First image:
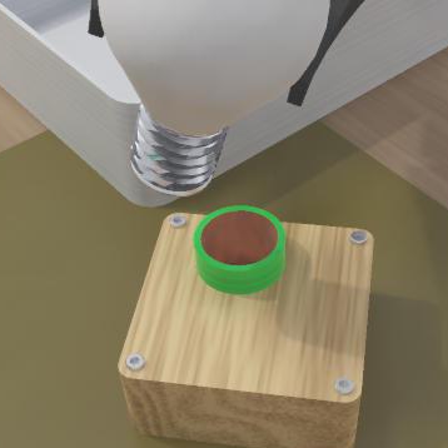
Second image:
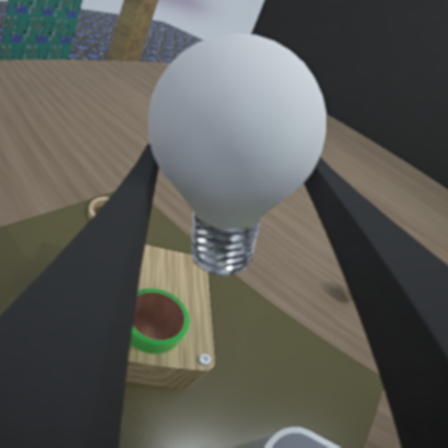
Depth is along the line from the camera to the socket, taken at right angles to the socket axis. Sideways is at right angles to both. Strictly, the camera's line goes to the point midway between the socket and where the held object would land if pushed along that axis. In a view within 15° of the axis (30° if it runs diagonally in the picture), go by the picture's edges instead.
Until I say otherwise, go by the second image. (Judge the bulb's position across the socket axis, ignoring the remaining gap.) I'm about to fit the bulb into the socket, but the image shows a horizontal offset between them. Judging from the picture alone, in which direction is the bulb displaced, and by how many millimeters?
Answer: Right, 11.5 mm.
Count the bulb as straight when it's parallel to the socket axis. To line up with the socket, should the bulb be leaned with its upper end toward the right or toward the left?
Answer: Its upper end should be leaned toward the right.
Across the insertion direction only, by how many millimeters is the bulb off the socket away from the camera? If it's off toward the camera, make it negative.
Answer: +17.3 mm
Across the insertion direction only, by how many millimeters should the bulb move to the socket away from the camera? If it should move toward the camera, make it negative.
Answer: -17.3 mm
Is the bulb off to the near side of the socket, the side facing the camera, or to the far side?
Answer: far
